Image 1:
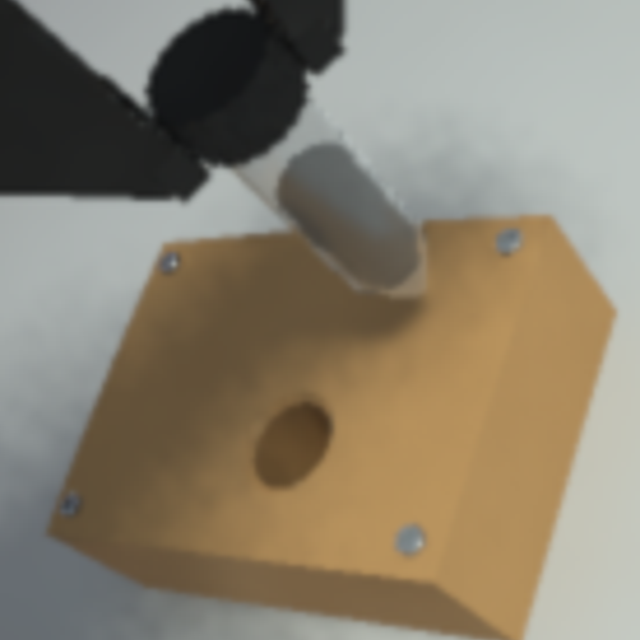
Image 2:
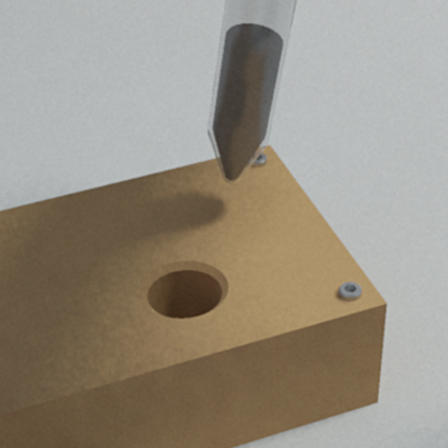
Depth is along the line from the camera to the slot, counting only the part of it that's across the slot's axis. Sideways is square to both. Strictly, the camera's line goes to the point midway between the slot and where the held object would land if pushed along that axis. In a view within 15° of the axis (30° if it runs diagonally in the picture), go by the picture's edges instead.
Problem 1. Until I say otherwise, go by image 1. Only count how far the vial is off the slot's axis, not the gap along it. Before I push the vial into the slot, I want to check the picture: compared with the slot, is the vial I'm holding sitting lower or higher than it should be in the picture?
higher

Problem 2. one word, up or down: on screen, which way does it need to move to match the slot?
down

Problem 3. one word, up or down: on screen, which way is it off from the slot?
up

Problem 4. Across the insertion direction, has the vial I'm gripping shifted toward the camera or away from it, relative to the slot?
It has shifted toward the camera.

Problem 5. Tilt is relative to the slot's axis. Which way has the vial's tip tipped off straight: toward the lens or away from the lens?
Away from the lens, by 11°.

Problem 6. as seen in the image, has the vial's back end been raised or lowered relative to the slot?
it's been lowered.
